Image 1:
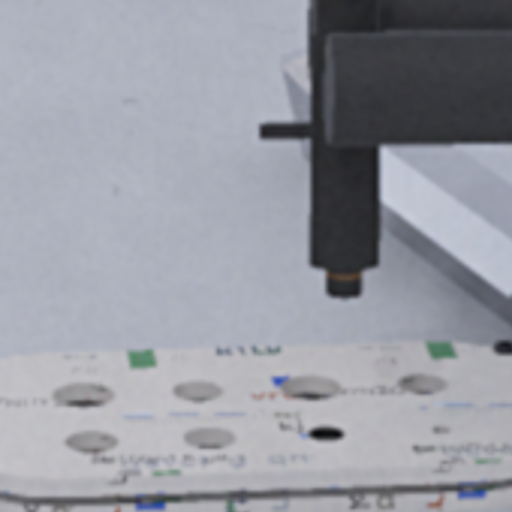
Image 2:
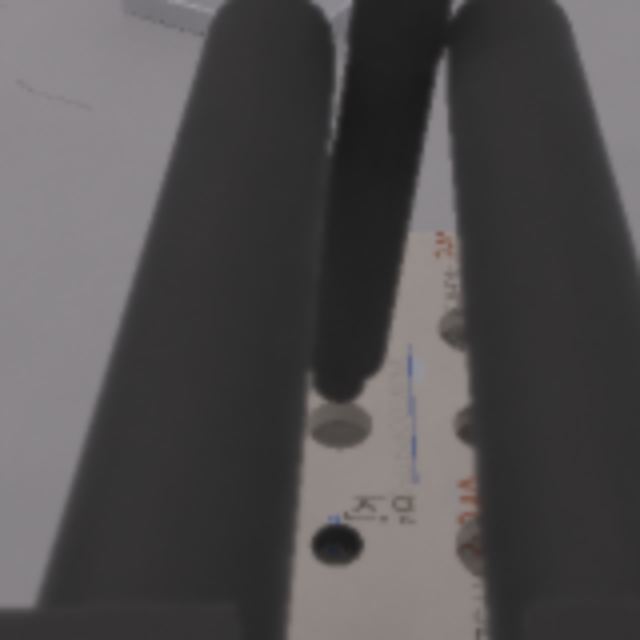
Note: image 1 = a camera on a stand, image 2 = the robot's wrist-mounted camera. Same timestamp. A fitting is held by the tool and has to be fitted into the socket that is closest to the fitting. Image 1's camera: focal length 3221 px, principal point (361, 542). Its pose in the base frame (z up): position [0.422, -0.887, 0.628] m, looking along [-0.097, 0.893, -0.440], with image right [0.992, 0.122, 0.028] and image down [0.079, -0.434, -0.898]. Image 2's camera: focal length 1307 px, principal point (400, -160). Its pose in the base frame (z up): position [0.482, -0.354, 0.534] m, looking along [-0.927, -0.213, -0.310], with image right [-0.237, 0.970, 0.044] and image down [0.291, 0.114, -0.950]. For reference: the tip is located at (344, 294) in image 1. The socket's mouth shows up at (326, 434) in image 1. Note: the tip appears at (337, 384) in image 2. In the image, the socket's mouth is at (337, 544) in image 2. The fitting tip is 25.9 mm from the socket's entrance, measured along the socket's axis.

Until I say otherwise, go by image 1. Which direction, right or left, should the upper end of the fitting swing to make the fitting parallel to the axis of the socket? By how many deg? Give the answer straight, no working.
Right, 0.9 degrees
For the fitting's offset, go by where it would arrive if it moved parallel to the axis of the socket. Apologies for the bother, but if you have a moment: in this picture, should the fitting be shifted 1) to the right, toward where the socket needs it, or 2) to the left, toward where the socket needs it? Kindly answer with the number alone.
2
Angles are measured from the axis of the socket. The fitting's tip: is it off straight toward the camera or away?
Toward, by 6.1°.
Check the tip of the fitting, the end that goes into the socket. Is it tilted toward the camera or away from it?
Toward the camera
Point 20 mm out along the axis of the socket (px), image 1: (328, 325)
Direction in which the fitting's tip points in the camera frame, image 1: [-0.01, 0.94, 0.34]
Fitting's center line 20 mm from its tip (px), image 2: (362, 236)
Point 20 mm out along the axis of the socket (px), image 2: (342, 411)
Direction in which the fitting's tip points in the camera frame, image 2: [-0.15, 0.94, 0.30]
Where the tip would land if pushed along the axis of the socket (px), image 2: (331, 560)
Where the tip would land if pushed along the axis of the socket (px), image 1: (340, 435)
